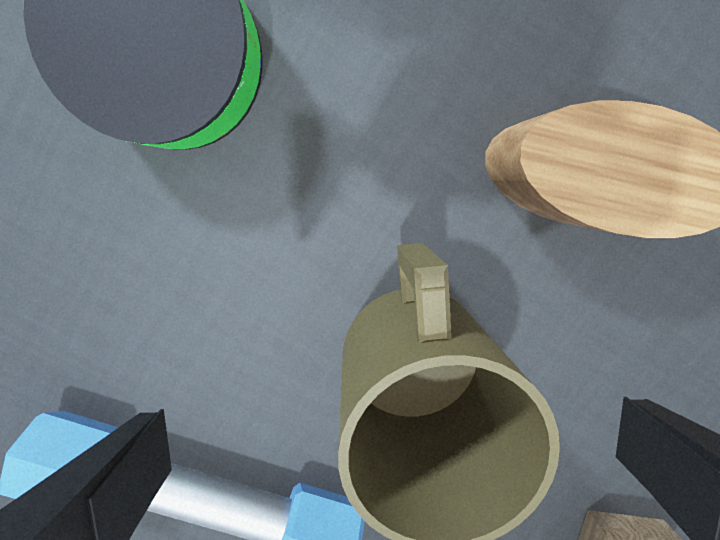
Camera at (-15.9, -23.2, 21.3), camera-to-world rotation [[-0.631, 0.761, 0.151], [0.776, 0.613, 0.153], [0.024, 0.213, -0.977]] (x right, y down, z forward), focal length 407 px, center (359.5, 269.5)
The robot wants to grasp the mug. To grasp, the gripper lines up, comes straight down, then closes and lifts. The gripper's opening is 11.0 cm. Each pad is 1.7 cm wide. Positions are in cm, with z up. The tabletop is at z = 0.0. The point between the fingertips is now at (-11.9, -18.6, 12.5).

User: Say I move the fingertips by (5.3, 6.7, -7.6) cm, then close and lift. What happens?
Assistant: It slips out as the fingers close.

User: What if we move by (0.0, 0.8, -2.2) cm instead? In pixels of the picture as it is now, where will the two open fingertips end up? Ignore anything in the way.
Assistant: (223, 408) and (589, 398)

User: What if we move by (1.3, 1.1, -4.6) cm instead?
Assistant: (229, 402) and (531, 394)
